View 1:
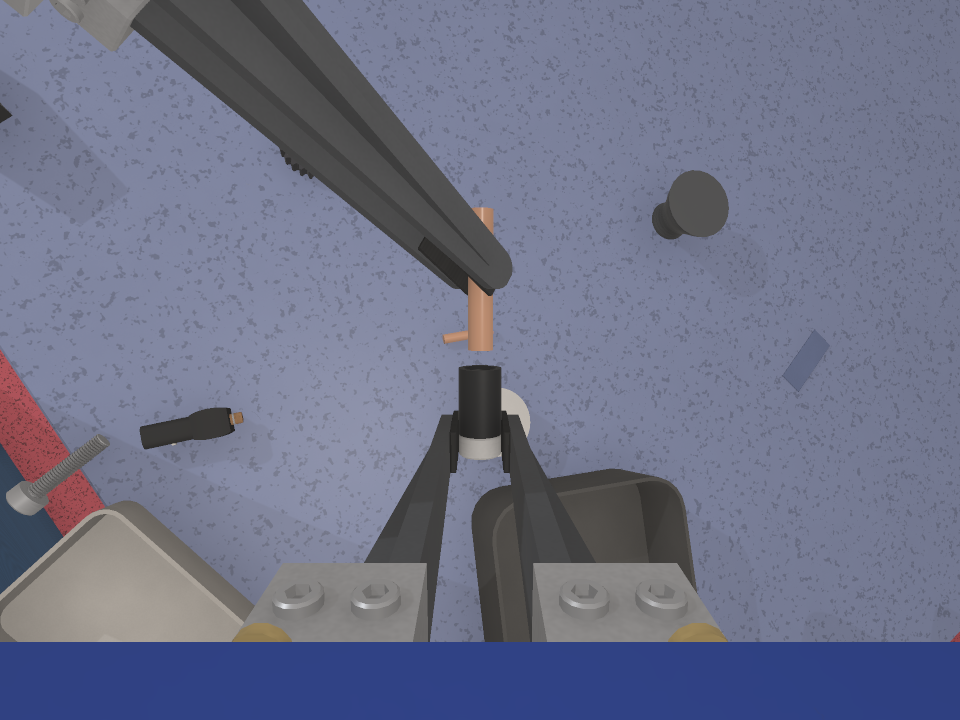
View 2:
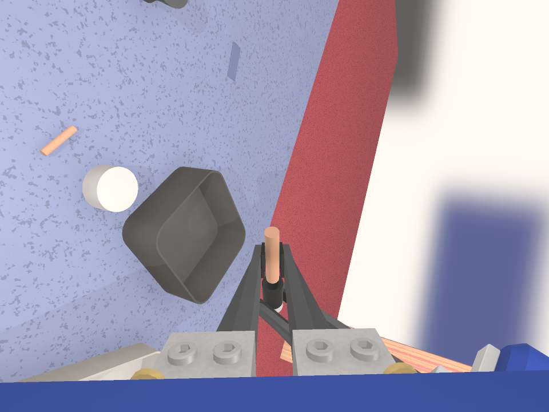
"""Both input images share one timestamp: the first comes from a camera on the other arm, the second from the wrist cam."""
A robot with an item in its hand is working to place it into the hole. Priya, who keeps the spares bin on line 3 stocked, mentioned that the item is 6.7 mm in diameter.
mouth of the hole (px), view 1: (480, 367)
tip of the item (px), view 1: (480, 349)
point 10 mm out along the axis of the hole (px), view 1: (480, 330)
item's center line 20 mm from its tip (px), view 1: (480, 274)
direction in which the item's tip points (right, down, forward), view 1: [0.00, 0.99, 0.12]
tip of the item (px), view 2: (272, 277)
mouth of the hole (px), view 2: (272, 283)
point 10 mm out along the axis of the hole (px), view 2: (272, 272)
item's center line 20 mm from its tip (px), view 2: (272, 255)
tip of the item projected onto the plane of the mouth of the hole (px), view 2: (272, 282)
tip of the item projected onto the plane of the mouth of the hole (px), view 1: (480, 367)
